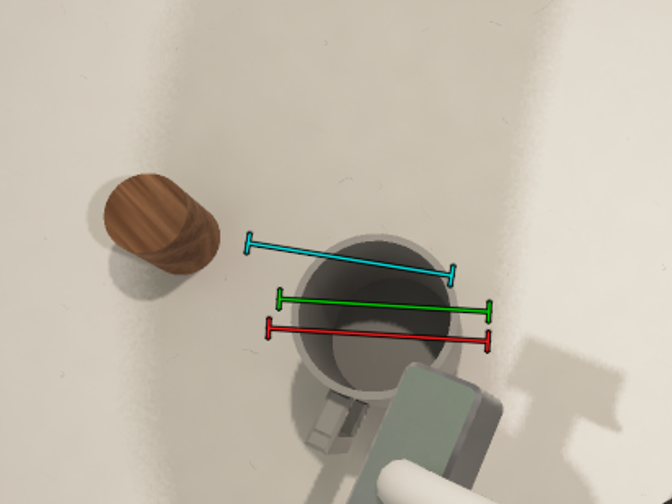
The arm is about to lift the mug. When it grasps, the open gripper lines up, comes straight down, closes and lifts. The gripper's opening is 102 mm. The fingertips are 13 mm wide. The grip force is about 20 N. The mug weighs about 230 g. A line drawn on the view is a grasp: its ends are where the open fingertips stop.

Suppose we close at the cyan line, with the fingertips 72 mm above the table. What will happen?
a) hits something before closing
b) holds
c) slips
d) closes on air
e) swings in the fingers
a
